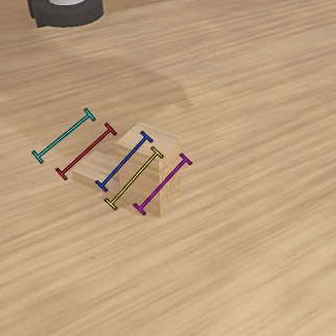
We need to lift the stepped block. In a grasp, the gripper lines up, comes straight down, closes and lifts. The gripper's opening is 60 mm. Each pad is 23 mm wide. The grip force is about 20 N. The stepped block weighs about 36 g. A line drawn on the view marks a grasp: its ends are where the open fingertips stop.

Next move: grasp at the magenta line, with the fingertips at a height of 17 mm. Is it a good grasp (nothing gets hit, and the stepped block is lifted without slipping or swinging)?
Yes.
